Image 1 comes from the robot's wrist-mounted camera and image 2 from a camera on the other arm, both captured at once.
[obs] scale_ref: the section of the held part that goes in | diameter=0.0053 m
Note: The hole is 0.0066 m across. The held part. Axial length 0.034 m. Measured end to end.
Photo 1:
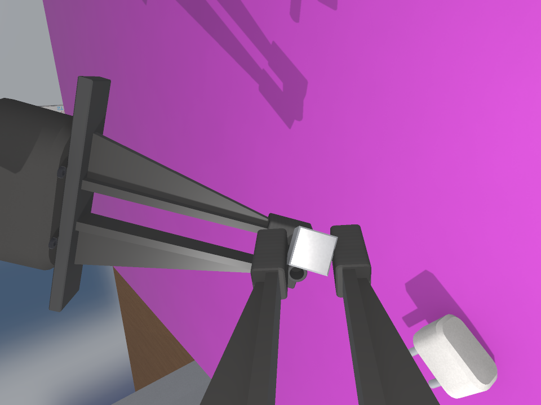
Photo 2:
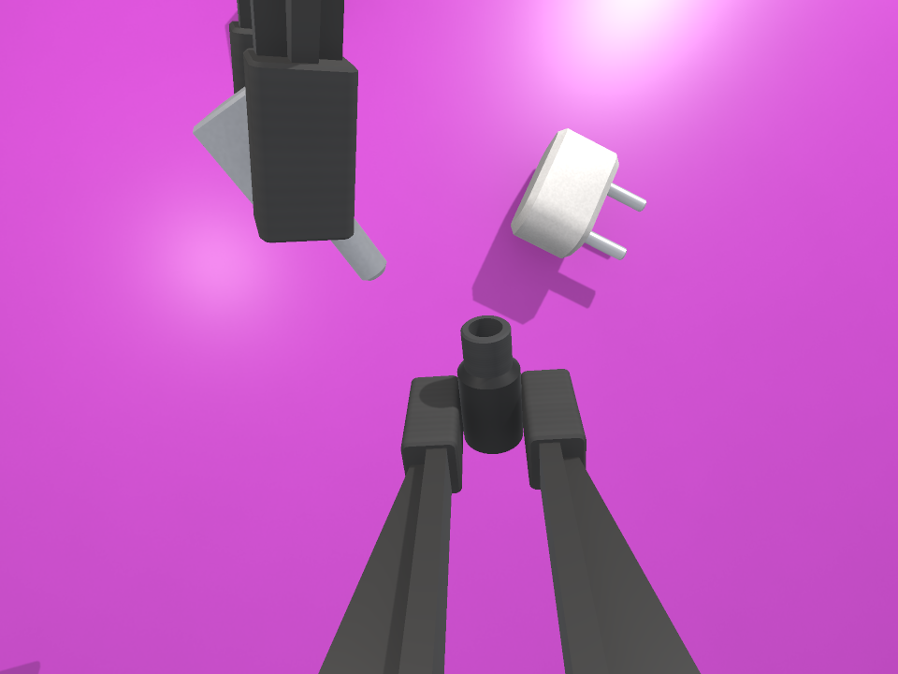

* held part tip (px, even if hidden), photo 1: [298, 251]
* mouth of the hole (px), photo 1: [296, 273]
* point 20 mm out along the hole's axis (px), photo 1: [298, 297]
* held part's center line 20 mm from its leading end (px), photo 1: [306, 251]
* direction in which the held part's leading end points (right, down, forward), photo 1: [-0.06, 0.14, 0.99]
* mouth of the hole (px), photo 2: [485, 327]
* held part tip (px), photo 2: [376, 273]
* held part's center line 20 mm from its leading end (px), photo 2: [301, 176]
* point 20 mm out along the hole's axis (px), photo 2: [478, 229]
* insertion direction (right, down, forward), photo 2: [0.10, 0.83, 0.55]
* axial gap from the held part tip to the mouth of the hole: 15.8 mm
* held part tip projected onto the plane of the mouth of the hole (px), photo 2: [390, 349]
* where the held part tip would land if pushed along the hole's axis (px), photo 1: [297, 235]
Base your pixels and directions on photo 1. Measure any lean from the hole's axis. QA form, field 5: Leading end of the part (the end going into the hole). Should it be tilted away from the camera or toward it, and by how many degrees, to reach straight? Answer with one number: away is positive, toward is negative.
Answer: -25°
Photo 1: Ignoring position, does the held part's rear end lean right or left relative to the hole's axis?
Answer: right
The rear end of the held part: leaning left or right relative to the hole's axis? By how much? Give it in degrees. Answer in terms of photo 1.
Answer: right, 7°
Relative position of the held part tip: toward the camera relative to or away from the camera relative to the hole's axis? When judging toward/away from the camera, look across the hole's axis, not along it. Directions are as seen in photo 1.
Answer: toward
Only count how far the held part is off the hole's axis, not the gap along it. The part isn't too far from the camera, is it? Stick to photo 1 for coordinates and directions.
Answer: No, it isn't.
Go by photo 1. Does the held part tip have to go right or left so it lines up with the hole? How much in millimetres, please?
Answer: left, 1.7 mm
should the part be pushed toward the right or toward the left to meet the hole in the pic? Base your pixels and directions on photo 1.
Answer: toward the left
